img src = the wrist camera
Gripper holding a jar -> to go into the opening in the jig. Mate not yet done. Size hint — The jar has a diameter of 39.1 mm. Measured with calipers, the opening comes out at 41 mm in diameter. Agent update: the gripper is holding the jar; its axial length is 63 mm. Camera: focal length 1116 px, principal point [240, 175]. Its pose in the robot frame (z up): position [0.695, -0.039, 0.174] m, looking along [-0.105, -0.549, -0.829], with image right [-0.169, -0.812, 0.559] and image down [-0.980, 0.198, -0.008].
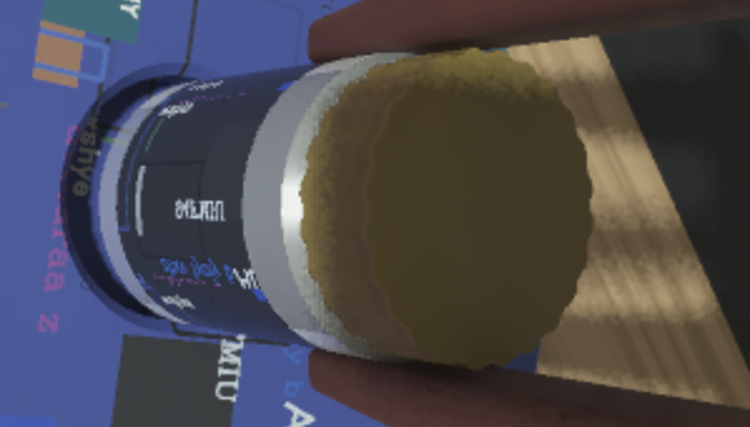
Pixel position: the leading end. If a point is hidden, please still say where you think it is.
[201, 203]
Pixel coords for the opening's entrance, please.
[183, 197]
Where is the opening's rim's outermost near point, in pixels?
[71, 195]
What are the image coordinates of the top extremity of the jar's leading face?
[203, 95]
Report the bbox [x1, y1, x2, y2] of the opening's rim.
[71, 74, 282, 320]
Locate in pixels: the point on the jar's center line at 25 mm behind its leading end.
[293, 204]
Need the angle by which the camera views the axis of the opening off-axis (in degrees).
31
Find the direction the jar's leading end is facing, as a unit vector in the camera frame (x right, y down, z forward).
[-0.56, 0.01, 0.83]
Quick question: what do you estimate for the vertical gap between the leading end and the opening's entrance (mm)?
5.3
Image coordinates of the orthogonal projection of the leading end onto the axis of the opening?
[200, 197]
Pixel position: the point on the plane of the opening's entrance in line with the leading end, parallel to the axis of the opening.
[184, 202]
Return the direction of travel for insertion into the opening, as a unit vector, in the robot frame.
[0.00, 0.00, -1.00]
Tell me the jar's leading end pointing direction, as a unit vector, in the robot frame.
[0.00, 0.00, -1.00]
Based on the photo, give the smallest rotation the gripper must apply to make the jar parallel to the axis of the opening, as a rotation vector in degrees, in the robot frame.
[0, 0, 0]
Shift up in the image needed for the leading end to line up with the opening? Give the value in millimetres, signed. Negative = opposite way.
+0.9
